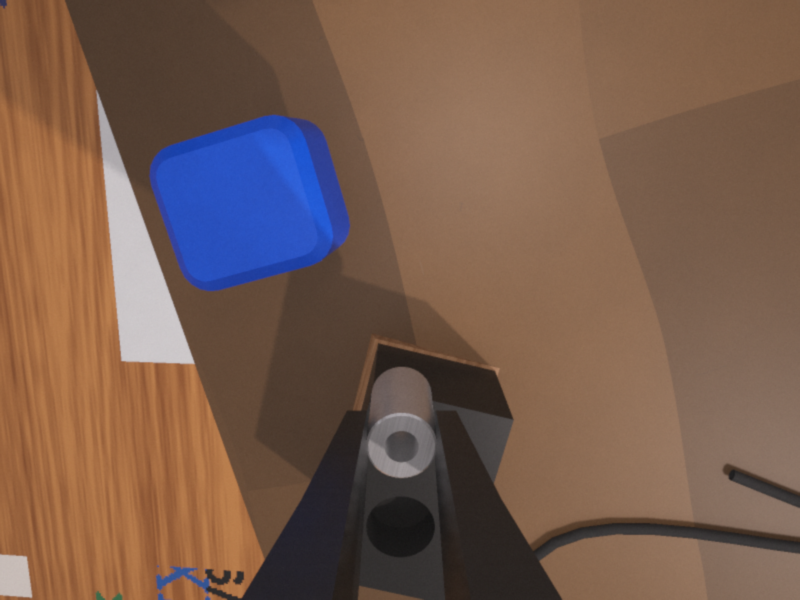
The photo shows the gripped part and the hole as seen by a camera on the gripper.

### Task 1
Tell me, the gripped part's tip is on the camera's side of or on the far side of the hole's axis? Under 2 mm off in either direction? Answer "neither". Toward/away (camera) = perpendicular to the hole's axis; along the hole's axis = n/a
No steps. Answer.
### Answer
Camera's side
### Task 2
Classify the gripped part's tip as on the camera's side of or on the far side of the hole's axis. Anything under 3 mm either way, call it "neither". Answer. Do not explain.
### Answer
Camera's side
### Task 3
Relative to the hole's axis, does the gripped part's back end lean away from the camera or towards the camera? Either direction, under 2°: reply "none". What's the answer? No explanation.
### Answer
none
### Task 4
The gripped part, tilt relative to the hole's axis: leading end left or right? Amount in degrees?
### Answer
0°
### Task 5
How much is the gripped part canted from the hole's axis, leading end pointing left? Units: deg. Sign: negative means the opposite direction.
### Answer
0
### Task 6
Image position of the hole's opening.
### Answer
x=400, y=527
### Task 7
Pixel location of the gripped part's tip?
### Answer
x=401, y=395
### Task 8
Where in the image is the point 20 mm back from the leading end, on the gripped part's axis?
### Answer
x=401, y=438
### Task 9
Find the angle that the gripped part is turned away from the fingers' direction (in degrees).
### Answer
0°
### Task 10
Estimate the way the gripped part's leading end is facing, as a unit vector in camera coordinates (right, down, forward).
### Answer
[0.00, -0.25, 0.97]
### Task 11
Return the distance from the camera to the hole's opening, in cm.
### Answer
15.7 cm
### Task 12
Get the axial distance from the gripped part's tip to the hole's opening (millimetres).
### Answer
1 mm
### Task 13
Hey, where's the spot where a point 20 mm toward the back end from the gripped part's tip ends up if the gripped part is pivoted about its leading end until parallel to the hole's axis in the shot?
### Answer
x=401, y=438
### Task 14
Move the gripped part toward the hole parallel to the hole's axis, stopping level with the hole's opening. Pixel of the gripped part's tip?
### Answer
x=401, y=392
